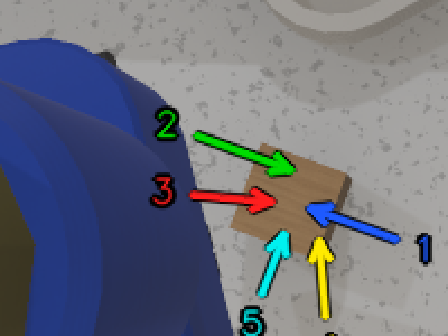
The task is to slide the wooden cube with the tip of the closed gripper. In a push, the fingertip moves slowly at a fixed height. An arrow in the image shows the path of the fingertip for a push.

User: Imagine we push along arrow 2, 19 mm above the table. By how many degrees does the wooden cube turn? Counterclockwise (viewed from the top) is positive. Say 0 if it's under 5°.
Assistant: -25
